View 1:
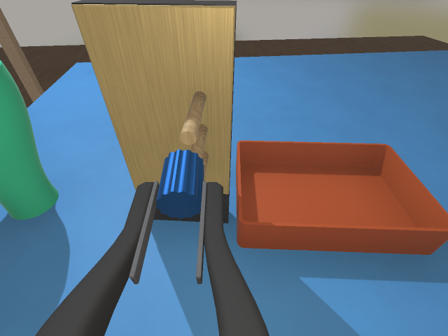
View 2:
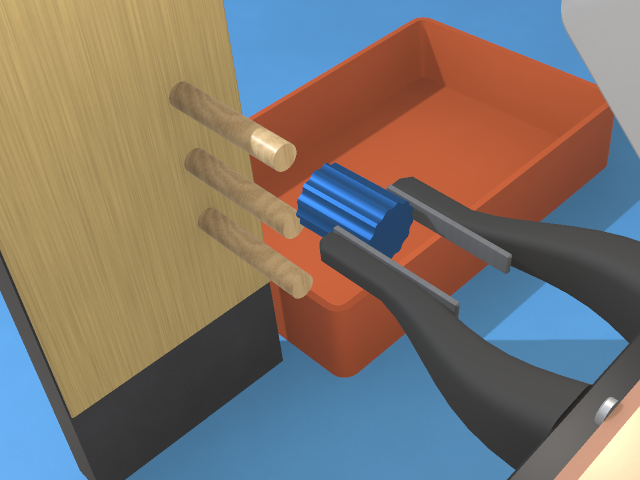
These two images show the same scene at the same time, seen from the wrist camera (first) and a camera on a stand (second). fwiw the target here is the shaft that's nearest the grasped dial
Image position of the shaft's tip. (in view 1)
(188, 138)
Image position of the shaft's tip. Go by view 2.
(284, 157)
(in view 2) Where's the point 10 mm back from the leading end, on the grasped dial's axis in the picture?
(354, 214)
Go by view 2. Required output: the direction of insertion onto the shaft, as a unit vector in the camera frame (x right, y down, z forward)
[-0.68, -0.44, 0.59]
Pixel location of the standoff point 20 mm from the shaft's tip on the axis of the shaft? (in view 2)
(347, 195)
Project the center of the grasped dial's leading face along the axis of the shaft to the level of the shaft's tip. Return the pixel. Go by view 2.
(287, 174)
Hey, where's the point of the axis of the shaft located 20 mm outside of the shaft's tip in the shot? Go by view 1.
(178, 170)
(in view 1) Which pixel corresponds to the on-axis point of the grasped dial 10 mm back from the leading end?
(182, 183)
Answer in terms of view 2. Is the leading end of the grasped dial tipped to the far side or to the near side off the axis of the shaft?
Near side
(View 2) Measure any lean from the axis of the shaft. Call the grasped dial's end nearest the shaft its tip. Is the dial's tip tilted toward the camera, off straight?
Yes.
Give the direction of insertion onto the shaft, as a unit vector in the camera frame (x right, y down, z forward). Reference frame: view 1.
[0.06, -0.65, 0.76]
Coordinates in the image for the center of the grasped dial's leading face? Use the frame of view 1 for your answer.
(184, 164)
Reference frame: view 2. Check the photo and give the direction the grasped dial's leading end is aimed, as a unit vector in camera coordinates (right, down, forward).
[-0.74, -0.44, 0.50]
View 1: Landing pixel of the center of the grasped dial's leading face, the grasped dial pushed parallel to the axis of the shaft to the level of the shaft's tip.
(188, 147)
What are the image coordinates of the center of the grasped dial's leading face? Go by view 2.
(320, 194)
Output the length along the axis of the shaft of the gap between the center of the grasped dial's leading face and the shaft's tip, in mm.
11.0
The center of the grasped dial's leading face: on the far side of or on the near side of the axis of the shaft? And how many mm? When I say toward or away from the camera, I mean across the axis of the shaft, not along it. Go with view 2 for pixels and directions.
3.7 mm to the far side
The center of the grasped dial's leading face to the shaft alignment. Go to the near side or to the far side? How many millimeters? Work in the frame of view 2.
3.7 mm to the near side
